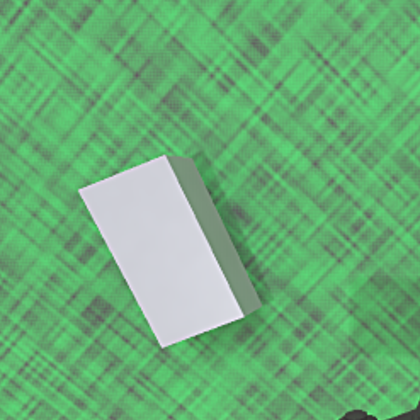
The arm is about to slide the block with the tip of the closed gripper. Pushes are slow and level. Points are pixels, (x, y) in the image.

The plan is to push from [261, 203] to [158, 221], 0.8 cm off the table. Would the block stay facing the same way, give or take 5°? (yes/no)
no
